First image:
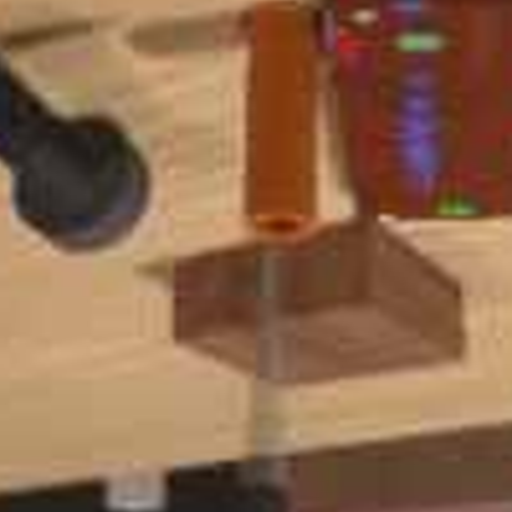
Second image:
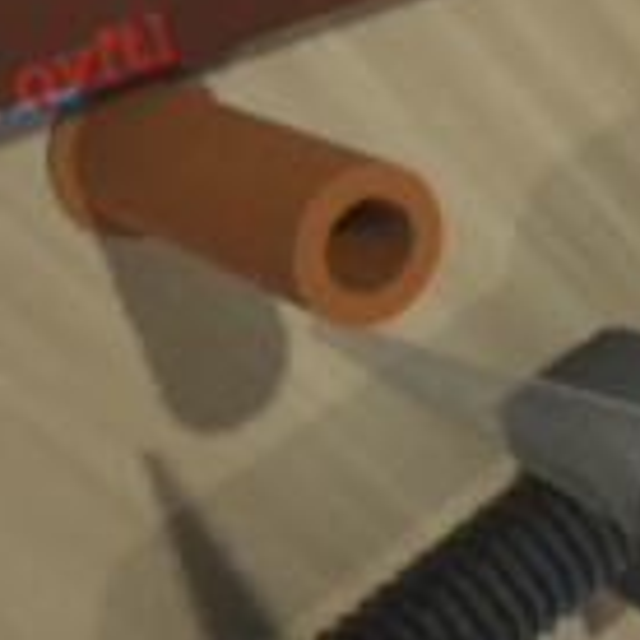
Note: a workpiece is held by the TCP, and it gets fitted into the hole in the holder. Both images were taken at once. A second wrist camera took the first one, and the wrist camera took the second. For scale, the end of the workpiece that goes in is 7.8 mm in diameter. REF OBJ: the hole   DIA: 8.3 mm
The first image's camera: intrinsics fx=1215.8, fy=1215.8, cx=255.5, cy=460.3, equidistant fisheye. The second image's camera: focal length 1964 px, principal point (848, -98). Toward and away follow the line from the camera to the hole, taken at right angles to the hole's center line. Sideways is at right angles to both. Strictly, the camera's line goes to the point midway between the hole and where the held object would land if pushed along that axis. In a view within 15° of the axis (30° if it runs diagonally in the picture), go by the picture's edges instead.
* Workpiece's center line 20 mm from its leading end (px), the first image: (267, 358)
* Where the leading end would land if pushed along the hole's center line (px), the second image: (264, 301)
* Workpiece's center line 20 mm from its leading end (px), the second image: (471, 394)
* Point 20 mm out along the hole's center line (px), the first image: (278, 327)
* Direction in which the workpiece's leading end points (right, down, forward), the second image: [-0.72, -0.08, 0.69]
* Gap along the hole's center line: 8.5 mm

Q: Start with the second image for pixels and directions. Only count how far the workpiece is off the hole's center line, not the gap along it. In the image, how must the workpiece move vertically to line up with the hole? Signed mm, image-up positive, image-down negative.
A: +7.4 mm

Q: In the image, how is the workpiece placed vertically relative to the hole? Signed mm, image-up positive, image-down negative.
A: -7.4 mm
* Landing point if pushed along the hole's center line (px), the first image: (269, 206)

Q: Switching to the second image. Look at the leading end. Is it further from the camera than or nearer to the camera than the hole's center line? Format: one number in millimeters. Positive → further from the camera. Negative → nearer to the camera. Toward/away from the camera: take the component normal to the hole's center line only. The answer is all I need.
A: -6.5

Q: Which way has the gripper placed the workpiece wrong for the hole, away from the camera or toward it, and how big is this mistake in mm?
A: Toward the camera, 6.5 mm.

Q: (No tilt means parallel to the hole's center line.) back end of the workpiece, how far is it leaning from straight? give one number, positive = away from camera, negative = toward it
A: +2°

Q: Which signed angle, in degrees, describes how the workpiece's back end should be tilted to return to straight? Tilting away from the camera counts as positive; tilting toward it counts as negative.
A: -2°
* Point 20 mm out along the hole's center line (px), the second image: (506, 302)
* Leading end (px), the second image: (317, 327)
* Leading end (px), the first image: (268, 249)
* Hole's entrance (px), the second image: (370, 245)
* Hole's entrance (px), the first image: (280, 226)
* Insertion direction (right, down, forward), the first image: [0.02, -0.98, 0.20]
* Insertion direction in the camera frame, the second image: [-0.69, -0.09, 0.72]

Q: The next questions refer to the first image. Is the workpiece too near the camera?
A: Yes

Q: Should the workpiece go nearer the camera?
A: No
